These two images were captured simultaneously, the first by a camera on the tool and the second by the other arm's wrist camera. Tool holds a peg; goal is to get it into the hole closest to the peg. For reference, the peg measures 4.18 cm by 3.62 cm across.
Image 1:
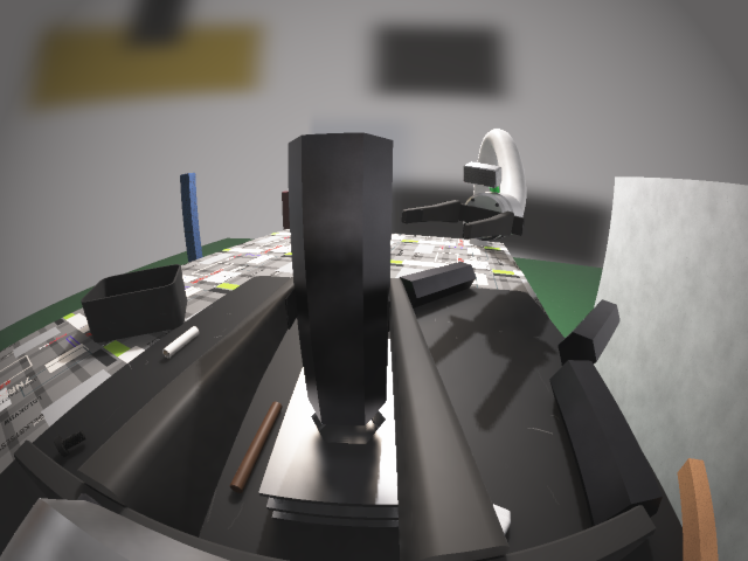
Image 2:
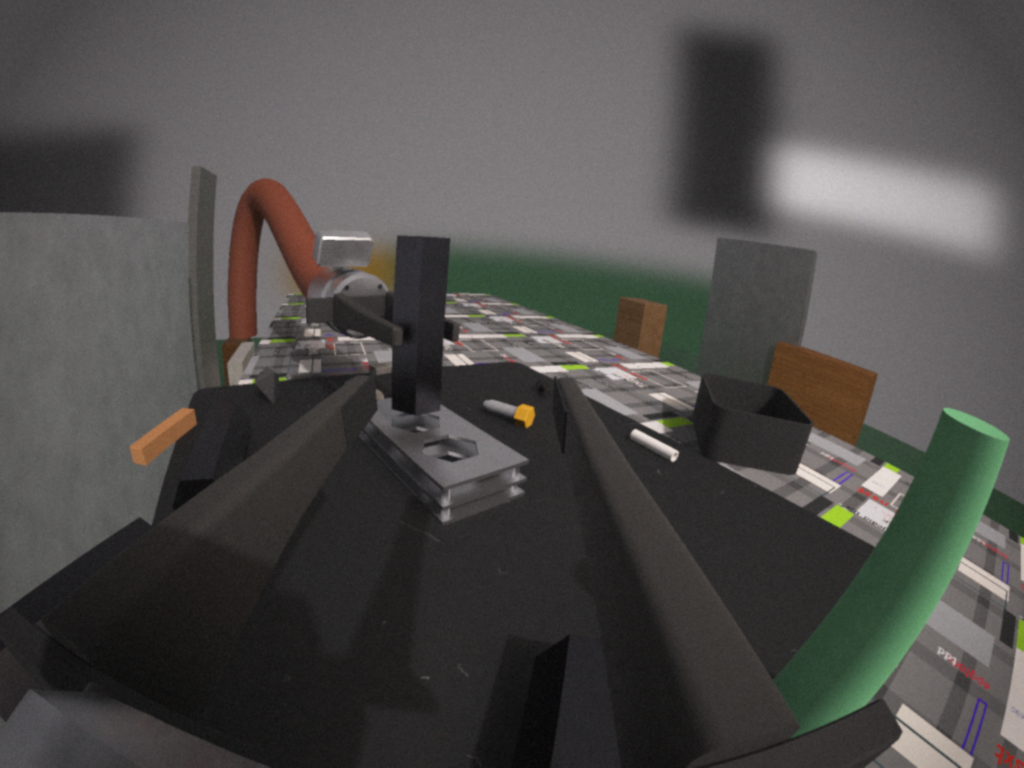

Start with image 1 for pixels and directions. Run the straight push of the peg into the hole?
Yes. It's lined up and straight, so push it straight in.
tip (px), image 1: (346, 400)
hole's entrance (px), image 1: (348, 418)
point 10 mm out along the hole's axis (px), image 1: (347, 405)
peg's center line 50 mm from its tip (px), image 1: (342, 316)
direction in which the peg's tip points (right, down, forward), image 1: [-0.01, 0.94, 0.33]
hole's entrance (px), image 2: (416, 421)
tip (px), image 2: (416, 404)
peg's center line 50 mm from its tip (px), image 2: (418, 340)
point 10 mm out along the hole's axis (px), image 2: (416, 409)
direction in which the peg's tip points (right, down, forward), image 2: [-0.09, 0.95, 0.31]
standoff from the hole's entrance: 13.4 mm
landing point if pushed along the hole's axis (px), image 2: (416, 421)
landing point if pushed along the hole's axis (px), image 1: (347, 418)
